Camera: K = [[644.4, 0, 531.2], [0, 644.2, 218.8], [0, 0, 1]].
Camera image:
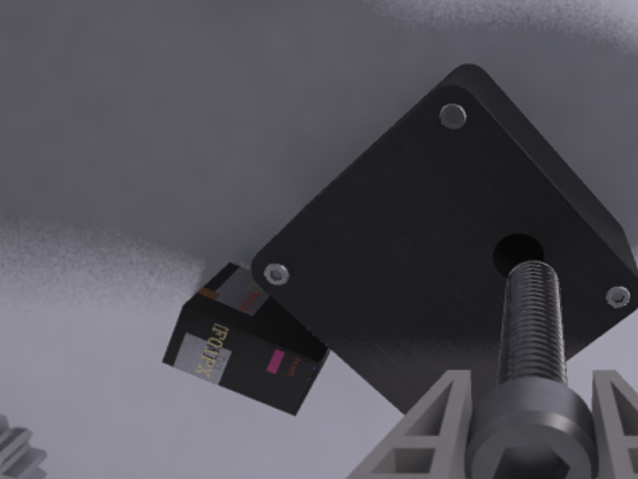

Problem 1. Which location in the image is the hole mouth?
(518,257)
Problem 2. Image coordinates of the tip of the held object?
(533,283)
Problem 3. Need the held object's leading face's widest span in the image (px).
52 px
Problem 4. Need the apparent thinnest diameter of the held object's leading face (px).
47 px
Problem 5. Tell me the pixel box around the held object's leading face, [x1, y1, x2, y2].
[507, 259, 559, 306]
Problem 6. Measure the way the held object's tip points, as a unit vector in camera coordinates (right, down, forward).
[0.01, -0.34, 0.94]
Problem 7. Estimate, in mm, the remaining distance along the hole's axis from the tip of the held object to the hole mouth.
9 mm
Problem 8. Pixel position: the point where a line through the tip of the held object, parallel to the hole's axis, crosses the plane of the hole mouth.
(533,264)
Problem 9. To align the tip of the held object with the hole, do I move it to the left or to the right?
Left
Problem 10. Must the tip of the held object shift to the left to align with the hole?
Yes
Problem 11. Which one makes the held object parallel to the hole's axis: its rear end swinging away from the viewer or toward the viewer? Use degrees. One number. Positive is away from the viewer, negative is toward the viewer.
0
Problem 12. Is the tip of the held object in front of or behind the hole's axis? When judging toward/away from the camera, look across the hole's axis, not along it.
Behind
